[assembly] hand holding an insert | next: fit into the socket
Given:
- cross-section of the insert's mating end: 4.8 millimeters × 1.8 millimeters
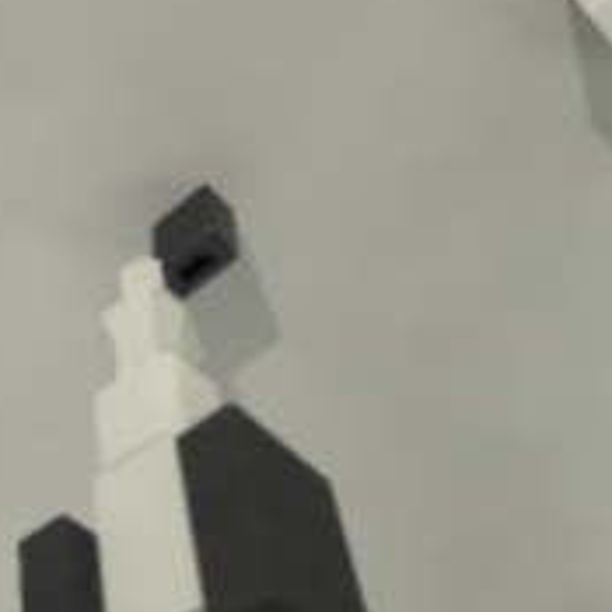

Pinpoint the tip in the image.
x=136, y=268
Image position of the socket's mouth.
x=195, y=267
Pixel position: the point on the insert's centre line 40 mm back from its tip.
x=181, y=577
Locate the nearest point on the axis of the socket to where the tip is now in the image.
x=196, y=277
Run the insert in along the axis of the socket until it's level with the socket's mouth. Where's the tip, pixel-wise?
x=136, y=258
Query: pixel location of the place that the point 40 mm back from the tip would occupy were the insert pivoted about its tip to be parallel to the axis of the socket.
x=139, y=525
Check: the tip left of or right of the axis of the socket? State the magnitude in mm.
Left, 6.3 mm
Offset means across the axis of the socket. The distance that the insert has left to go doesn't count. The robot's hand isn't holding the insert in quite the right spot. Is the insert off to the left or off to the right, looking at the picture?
It's off to the left.
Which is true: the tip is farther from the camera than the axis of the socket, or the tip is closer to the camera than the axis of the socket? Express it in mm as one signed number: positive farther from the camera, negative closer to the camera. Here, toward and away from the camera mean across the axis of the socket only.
-1.9
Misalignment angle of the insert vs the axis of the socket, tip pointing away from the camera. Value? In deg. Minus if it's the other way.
-10.8
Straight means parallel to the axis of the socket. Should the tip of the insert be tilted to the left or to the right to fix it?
The tip should be tilted to the right.
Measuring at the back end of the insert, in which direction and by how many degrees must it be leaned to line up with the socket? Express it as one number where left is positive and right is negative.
+4.7°
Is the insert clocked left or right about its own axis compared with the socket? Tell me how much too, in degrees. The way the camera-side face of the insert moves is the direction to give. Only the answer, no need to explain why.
Right, 1.6 deg
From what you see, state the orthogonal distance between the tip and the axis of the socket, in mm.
6.6 mm
